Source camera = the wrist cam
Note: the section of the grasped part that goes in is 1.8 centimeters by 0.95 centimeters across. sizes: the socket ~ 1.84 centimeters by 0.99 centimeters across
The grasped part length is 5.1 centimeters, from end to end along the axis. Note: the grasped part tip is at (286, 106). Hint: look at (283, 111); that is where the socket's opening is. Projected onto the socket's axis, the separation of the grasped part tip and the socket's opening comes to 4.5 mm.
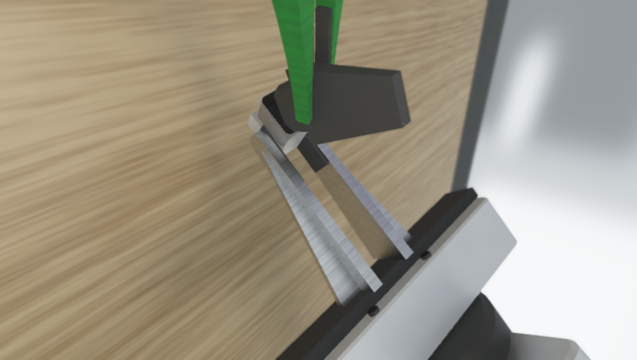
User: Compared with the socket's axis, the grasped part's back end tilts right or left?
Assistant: Right

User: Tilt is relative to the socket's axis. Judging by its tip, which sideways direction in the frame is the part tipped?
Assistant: Left

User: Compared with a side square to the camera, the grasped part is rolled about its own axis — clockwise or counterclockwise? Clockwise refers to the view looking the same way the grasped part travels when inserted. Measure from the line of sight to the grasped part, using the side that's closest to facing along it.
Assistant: Counterclockwise

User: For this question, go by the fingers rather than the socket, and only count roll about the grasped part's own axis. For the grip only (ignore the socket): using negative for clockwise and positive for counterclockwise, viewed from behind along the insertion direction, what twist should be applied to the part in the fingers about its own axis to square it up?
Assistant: 12°

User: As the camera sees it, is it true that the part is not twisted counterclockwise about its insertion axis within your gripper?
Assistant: Yes

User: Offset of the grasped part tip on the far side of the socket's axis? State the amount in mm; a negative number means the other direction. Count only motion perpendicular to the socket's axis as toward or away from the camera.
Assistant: 0.0

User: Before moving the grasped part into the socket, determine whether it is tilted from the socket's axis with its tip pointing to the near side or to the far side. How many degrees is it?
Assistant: Far side, 12°

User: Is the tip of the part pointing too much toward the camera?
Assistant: No

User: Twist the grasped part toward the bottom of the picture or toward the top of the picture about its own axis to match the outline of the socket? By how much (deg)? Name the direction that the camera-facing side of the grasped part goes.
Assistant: Down, 1°

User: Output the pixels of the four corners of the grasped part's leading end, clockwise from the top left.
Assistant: (272, 92), (286, 85), (298, 118), (285, 126)

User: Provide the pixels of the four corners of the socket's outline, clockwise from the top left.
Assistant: (259, 98), (279, 87), (307, 124), (288, 136)

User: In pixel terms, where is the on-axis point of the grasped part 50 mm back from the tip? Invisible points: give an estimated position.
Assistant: (397, 100)

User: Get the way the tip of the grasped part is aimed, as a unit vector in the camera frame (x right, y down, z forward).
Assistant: [-0.66, -0.14, 0.74]

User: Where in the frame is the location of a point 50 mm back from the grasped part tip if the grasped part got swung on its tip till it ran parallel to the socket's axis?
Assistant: (331, 6)

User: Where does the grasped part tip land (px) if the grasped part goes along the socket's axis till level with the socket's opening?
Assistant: (283, 111)
